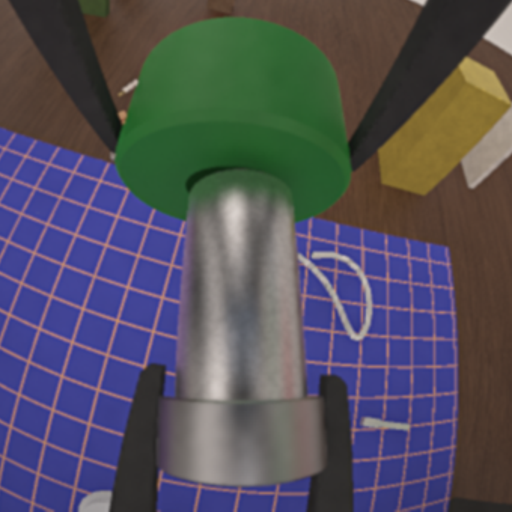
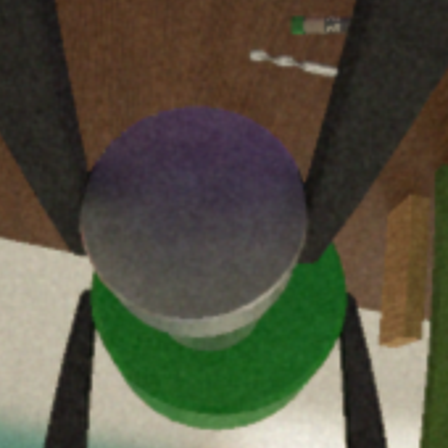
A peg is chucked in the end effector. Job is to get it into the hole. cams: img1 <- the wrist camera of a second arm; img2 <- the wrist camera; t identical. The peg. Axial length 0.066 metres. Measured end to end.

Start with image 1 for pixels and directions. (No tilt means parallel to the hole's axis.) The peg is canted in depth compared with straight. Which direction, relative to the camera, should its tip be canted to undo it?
Toward the camera
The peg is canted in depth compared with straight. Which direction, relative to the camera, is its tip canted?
Away from the camera
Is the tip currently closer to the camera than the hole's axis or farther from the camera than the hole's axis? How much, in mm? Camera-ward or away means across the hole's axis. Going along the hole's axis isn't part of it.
5 mm closer
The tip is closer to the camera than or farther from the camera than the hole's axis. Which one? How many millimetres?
5 mm closer
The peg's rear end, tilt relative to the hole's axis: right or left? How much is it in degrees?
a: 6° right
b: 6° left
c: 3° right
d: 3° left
c
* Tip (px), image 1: [240, 195]
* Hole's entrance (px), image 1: [232, 190]
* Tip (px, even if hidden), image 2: [209, 298]
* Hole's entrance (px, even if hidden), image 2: [217, 284]
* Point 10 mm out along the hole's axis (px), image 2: [218, 269]
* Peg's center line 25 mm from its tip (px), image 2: [204, 274]
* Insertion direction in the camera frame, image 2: [-0.03, 0.42, 0.91]
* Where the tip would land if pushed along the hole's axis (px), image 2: [208, 303]
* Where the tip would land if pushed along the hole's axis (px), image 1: [241, 182]
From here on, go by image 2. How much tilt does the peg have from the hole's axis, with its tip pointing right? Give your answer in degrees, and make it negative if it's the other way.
2
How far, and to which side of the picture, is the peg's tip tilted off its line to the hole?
2° to the right
